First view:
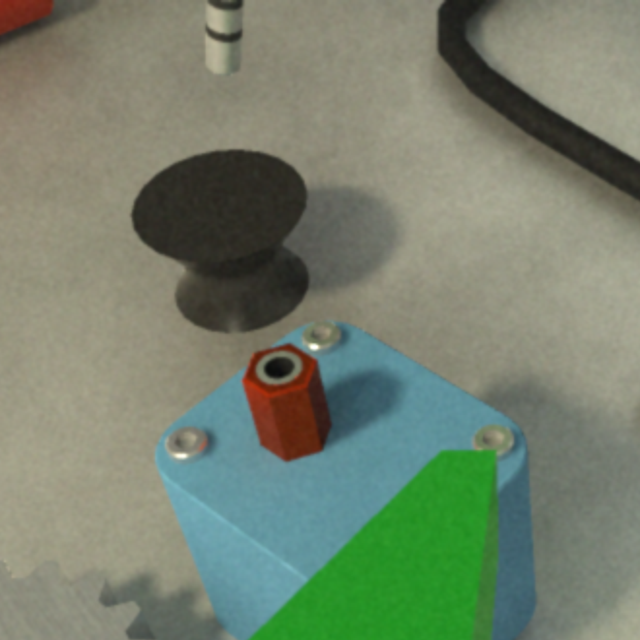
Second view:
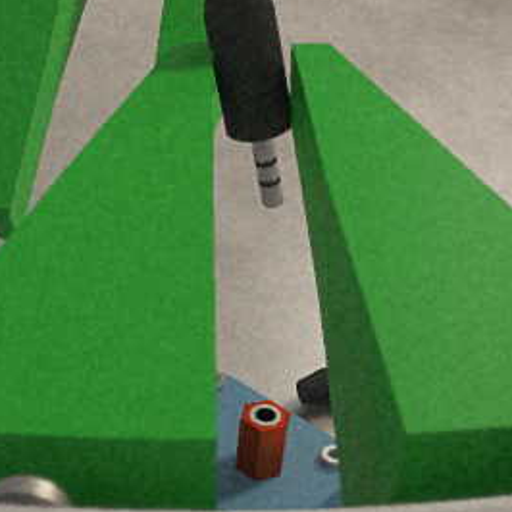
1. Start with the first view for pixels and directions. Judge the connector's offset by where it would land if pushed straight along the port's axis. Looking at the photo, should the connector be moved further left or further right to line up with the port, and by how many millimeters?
Further left, 2 mm
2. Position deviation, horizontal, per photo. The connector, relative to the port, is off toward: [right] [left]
Right
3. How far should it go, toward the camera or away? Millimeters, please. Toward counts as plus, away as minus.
-1 mm
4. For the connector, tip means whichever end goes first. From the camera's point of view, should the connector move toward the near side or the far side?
Toward the far side.
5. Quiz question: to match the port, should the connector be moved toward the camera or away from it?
Away from it
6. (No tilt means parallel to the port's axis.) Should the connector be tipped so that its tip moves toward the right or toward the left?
Its tip should move toward the right.
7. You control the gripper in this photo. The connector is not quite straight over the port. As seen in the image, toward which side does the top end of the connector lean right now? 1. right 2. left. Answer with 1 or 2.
1
